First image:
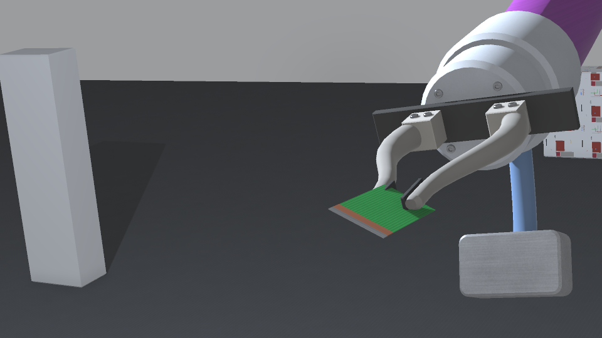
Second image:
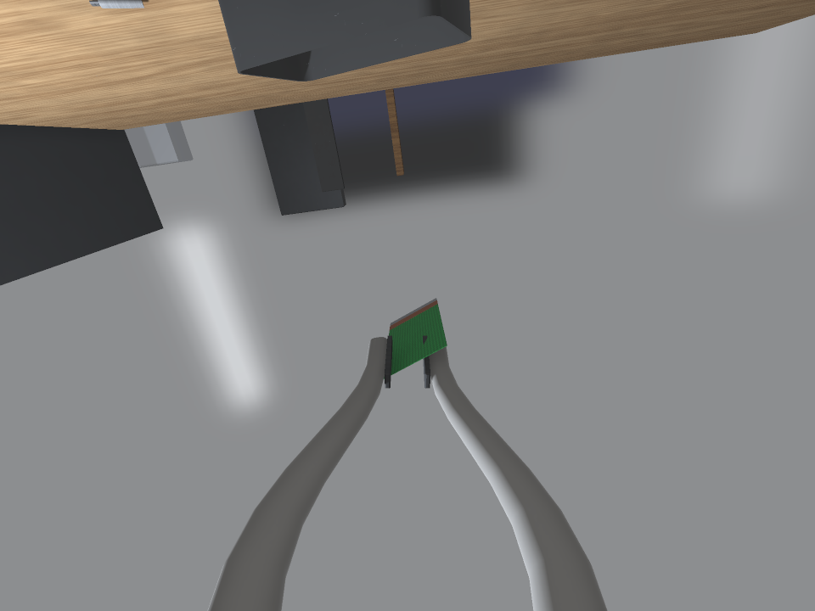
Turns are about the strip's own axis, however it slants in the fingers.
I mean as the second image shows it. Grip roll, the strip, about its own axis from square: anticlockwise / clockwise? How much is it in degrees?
anticlockwise, 31°
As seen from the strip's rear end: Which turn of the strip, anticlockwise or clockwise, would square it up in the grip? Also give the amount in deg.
clockwise, 31°
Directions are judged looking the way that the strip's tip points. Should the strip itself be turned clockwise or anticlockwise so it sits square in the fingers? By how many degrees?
clockwise, 31°
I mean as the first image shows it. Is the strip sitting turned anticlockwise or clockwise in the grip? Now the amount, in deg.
clockwise, 31°
